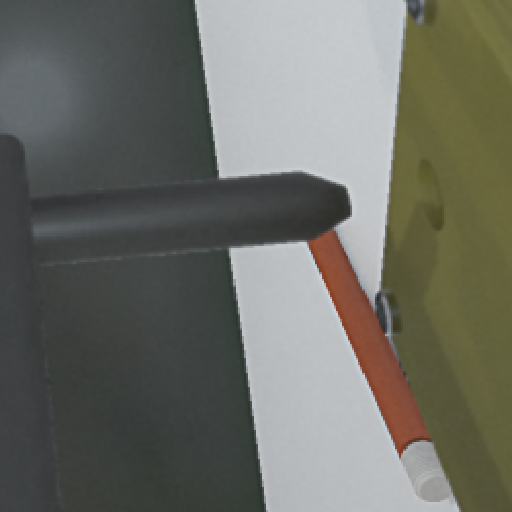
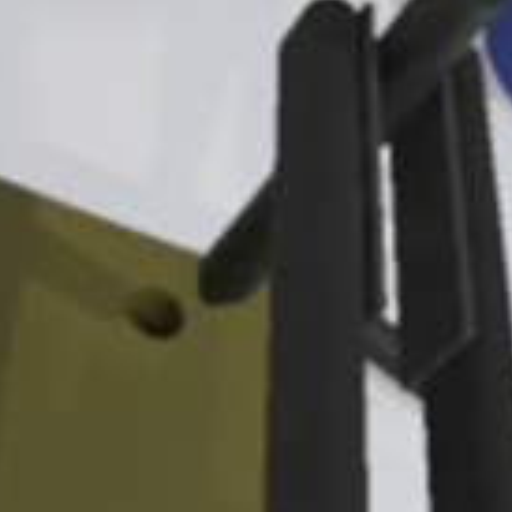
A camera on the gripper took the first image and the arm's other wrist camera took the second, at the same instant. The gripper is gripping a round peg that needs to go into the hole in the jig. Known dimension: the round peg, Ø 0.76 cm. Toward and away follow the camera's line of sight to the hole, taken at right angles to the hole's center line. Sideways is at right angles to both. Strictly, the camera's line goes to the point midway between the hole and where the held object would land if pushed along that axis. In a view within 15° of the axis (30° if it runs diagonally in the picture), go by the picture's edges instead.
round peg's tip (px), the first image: (347, 201)
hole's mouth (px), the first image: (431, 194)
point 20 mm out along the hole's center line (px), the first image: (257, 208)
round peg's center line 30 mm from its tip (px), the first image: (83, 226)
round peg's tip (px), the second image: (210, 295)
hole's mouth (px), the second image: (155, 312)
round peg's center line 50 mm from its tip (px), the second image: (425, 38)
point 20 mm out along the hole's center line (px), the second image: (224, 230)
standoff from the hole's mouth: 10.5 mm
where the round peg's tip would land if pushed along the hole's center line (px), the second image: (174, 335)
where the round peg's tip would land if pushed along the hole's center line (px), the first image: (441, 193)

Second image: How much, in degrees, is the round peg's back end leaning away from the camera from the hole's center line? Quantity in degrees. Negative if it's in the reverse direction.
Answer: -0.5

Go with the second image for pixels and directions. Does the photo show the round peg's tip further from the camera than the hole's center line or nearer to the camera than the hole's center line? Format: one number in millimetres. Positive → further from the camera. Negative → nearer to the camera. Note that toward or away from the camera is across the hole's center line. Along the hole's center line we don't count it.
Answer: -1.0

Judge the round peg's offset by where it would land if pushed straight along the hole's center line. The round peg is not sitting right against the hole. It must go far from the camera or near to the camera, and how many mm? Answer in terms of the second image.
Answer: Far from the camera, by 1.0 mm.
